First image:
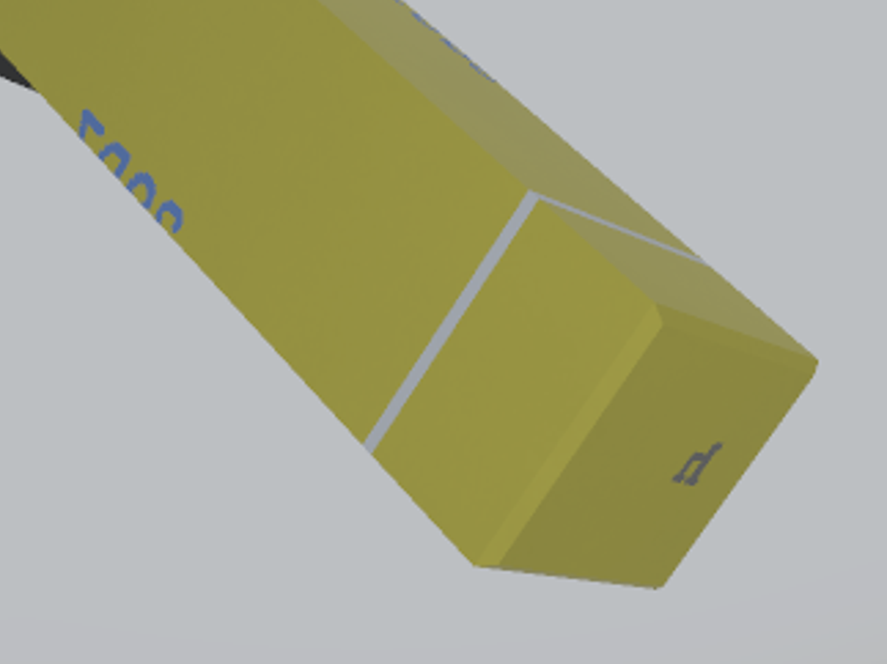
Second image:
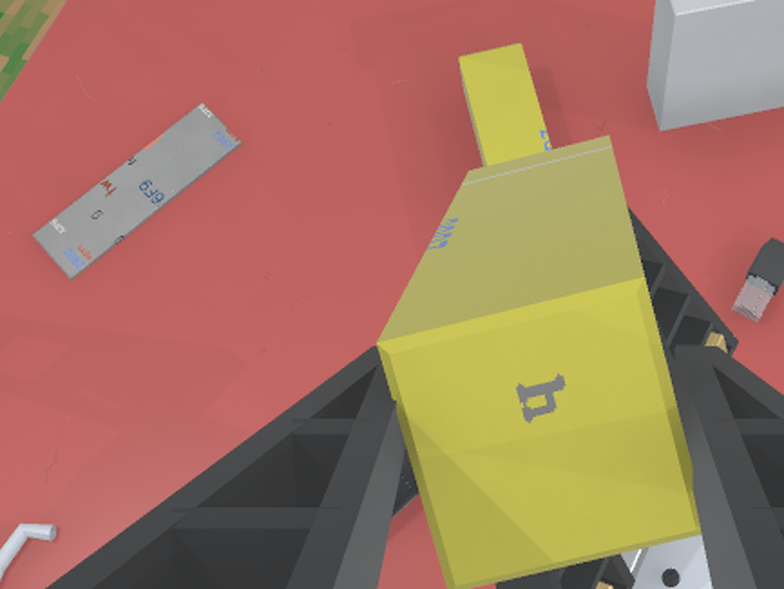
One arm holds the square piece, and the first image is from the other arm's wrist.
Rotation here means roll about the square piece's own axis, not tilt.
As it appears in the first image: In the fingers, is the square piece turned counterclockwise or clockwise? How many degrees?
14° clockwise

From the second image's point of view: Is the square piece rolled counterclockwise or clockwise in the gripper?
counterclockwise

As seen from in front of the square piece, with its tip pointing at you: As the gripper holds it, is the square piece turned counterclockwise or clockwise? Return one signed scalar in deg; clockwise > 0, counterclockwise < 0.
14

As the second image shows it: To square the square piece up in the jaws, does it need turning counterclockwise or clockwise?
clockwise
